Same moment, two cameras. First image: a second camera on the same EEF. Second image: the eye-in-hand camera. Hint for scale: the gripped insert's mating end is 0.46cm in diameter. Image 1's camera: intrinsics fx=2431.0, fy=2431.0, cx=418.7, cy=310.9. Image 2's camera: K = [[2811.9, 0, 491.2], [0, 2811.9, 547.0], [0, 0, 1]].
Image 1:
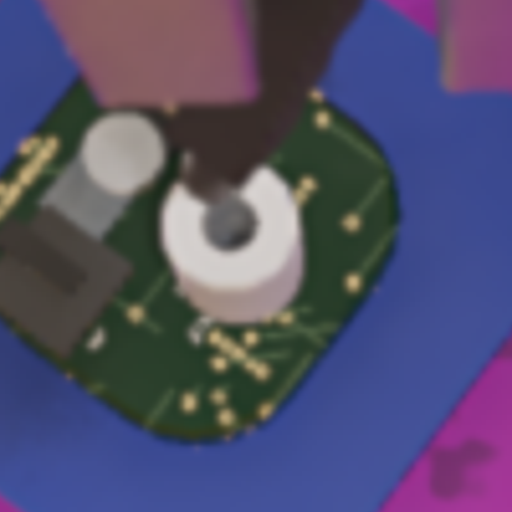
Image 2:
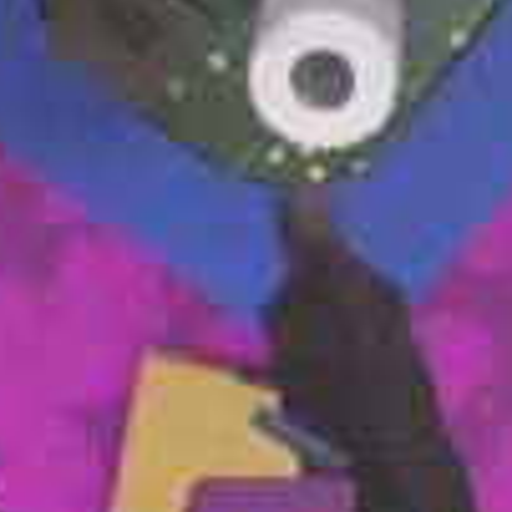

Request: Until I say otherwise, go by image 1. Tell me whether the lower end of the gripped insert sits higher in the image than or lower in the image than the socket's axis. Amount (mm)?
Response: Lower, 1.4 mm
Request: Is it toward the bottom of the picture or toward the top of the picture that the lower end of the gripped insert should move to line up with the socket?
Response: Up
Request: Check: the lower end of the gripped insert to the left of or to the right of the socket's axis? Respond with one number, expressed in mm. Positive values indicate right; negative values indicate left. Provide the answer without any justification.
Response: -0.2
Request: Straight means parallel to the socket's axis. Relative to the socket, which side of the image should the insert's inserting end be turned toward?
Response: Right
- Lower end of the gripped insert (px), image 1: [208, 176]
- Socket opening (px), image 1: [229, 223]
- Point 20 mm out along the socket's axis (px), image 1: [214, 167]
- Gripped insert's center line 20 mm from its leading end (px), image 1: [239, 108]
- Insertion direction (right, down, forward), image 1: [-0.01, 0.19, 0.98]
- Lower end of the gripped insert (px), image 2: [302, 211]
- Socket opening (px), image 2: [322, 81]
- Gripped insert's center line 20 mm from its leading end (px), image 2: [339, 332]
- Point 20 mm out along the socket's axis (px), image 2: [307, 180]
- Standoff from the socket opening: 22.4 mm
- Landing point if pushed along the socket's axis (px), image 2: [319, 97]
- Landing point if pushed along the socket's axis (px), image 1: [226, 239]
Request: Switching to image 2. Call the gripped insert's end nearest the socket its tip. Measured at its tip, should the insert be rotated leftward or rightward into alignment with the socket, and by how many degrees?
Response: Rightward, 10°
